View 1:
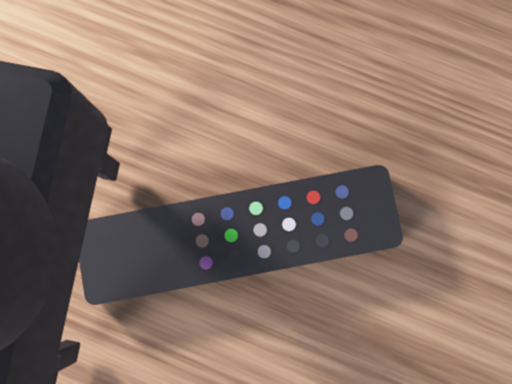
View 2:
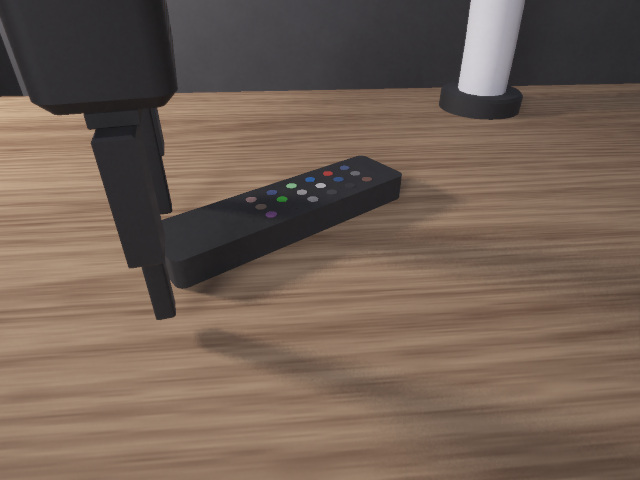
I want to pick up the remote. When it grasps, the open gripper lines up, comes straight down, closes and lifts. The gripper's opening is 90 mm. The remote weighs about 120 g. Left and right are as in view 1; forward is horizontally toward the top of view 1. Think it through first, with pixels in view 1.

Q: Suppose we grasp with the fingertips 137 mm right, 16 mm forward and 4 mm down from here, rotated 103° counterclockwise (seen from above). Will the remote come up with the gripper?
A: Open fingertips: (257, 234) and (416, 228)
Their height above the table: 5 mm
Way in: a finger hits the remote at (254, 228).
Answer: No.
